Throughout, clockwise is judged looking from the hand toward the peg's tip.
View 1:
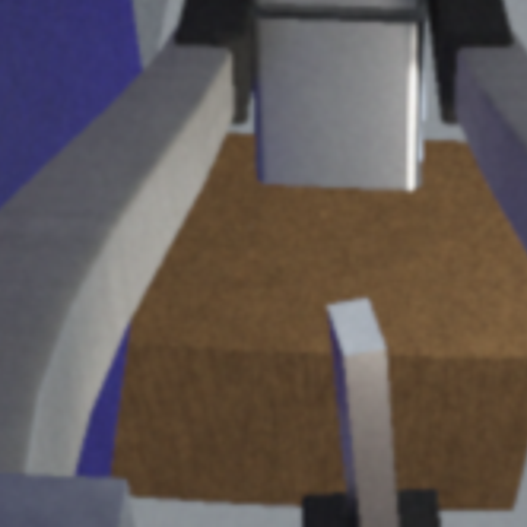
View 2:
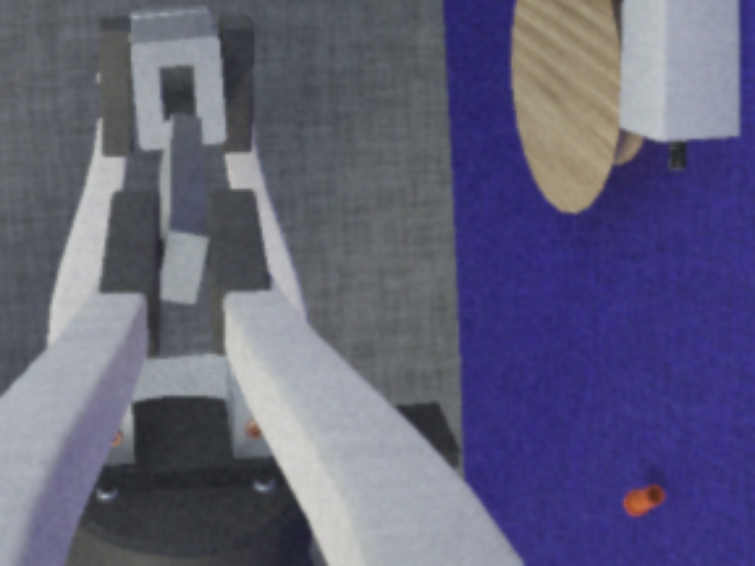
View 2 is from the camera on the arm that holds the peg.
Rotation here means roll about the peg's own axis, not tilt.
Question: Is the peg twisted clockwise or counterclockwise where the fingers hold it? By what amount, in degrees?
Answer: clockwise, 11.5 deg
